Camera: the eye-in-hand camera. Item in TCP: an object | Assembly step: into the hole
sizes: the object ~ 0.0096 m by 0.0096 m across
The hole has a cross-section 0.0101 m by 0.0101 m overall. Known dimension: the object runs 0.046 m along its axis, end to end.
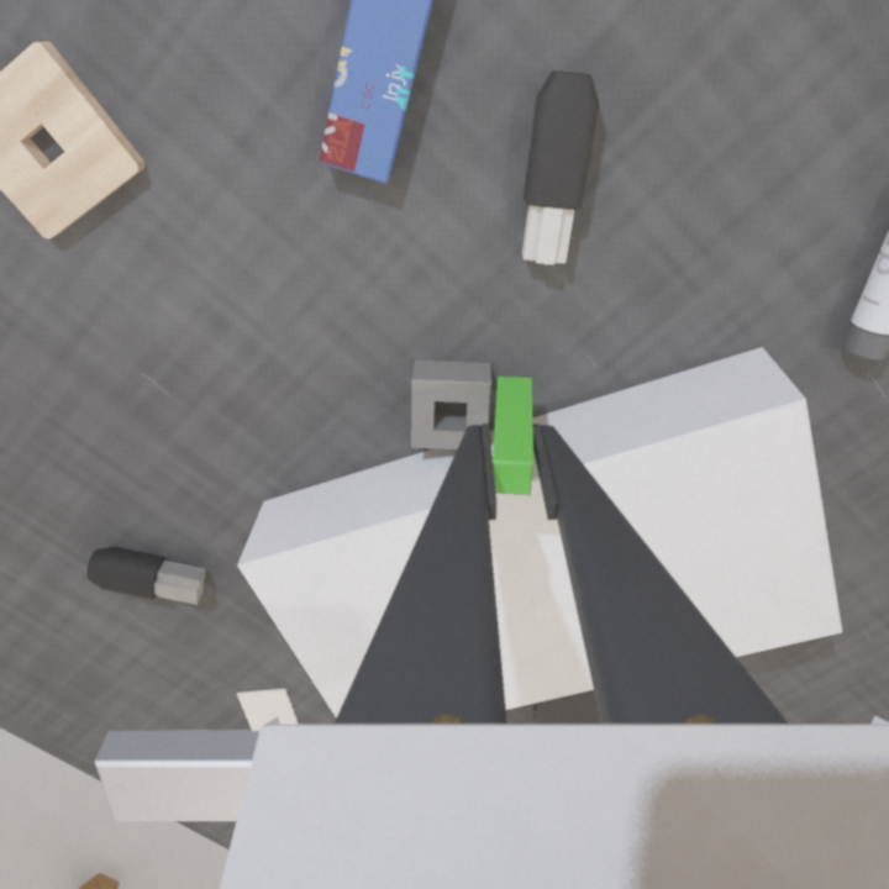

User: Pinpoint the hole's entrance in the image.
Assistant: (450, 416)
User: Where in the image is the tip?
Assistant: (514, 391)
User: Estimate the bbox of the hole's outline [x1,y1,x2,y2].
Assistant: [433, 401, 467, 431]
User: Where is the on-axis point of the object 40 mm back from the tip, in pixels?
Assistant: (512, 464)
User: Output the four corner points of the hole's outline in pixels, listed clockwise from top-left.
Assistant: (433, 401), (467, 402), (466, 431), (433, 430)
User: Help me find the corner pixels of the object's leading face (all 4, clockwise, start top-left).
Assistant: (498, 376), (531, 377), (529, 406), (497, 405)
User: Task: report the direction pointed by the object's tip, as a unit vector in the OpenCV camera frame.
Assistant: [0.09, -0.52, 0.85]
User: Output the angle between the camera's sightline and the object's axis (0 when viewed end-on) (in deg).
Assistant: 27 deg
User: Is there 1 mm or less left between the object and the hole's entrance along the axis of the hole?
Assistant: yes
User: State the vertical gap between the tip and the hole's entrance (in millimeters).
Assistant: 0 mm
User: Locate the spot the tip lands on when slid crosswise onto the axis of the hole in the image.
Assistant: (450, 417)
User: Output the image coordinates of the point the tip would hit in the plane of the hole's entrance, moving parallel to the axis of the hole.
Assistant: (513, 390)
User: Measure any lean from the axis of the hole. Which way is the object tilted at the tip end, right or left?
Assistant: Right
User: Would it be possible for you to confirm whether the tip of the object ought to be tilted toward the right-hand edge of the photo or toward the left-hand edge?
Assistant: It ought to be tilted toward the left-hand edge.
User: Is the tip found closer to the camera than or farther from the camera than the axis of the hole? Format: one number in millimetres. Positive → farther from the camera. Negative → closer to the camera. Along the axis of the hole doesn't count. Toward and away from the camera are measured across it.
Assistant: -8
